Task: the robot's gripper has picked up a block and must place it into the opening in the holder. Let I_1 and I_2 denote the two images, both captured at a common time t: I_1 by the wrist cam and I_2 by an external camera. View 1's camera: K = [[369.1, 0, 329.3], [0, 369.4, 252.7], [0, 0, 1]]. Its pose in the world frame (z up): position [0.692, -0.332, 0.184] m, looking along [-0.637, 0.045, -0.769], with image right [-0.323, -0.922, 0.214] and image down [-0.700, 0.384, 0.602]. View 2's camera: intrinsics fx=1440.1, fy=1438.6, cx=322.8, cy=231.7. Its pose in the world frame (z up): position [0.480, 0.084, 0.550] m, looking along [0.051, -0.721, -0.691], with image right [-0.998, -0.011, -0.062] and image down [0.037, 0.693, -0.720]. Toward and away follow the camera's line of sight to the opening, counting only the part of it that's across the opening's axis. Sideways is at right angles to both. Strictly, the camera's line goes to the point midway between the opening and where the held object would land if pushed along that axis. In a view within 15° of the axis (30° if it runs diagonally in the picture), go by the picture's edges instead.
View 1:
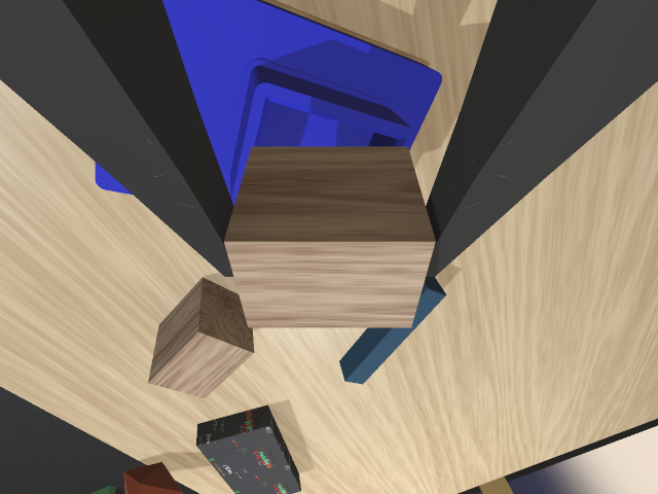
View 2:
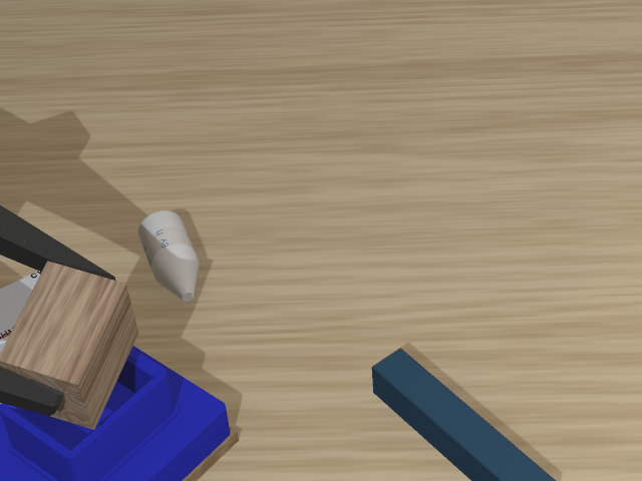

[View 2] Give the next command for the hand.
Tilt the block's tail end 14° farther from the camera, pivoting on its leading end. Twist it 20° clockwise, as seen from its tail end. Shift the block 0.6 mm left and 1.5 mm farther from the camera. Then slide it straight in.
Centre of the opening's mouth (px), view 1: [323, 170]
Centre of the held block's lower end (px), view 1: [329, 193]
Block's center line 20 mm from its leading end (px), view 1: [329, 230]
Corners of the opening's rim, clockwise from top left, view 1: [270, 103], [399, 141], [363, 221], [247, 199]
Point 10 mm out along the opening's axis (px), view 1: [328, 181]
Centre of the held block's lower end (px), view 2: [79, 368]
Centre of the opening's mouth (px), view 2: [83, 389]
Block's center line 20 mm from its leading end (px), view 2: [71, 348]
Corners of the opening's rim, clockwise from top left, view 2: [13, 405], [95, 337], [152, 373], [70, 445]
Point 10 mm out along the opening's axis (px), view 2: [79, 375]
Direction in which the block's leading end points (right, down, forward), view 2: [0.01, 0.53, 0.85]
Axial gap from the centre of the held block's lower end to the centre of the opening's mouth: 15.9 mm
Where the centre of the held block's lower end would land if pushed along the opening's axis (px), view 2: [85, 391]
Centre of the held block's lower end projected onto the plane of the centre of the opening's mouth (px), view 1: [321, 173]
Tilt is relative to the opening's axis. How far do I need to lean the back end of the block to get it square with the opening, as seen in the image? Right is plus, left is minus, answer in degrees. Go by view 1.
14°
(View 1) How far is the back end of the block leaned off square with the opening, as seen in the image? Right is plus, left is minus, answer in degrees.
-14°
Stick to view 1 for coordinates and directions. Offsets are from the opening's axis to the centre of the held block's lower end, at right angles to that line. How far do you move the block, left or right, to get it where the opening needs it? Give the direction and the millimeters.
1.3 mm right
